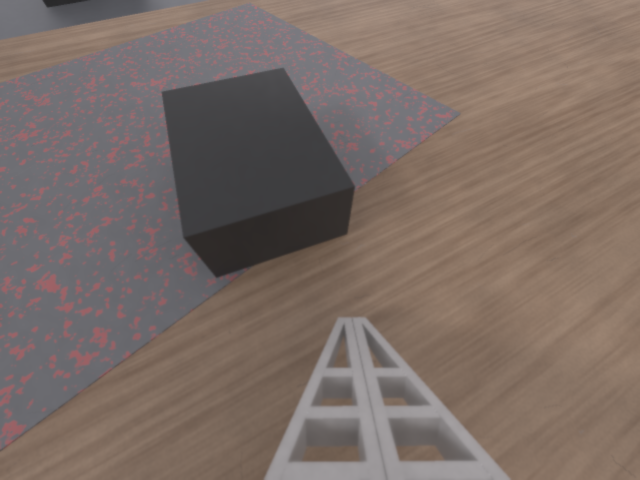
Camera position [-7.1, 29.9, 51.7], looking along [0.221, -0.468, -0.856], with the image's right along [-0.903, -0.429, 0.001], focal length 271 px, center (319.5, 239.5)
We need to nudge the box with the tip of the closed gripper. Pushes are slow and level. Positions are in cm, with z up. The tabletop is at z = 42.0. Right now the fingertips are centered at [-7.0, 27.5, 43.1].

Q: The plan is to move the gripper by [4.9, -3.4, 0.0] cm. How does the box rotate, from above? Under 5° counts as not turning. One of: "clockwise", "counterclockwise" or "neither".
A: neither
